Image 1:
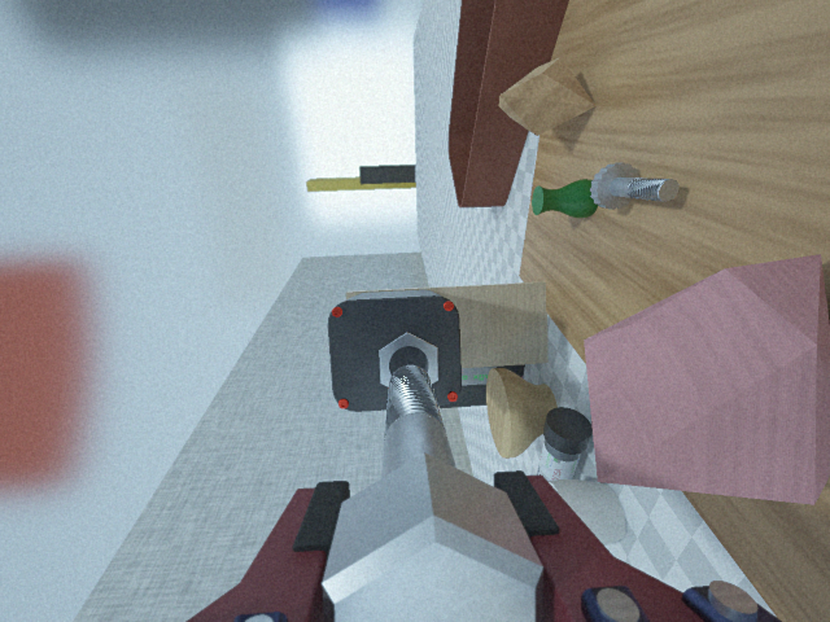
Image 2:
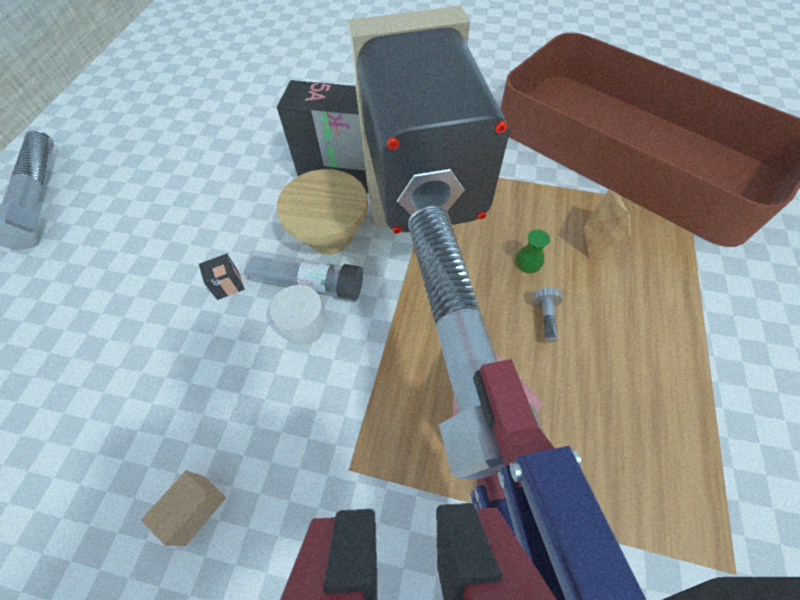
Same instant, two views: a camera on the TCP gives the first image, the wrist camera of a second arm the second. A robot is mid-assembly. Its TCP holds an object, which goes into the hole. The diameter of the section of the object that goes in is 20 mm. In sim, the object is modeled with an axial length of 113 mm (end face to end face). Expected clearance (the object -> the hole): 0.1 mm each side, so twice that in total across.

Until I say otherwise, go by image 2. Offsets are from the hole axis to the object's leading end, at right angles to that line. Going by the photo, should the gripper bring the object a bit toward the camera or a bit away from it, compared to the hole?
A bit away from the camera, 2 mm.

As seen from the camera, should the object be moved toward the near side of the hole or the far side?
far

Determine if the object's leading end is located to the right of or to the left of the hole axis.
left
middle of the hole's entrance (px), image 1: (409, 365)
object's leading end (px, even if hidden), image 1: (409, 384)
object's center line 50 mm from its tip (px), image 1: (415, 434)
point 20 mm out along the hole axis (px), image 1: (410, 377)
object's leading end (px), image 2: (427, 219)
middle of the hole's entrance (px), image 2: (431, 196)
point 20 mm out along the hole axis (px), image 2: (441, 226)
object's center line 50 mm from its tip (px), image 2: (455, 309)
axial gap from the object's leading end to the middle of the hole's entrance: 14 mm
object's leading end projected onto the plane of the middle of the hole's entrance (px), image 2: (421, 197)
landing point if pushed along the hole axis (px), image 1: (408, 375)
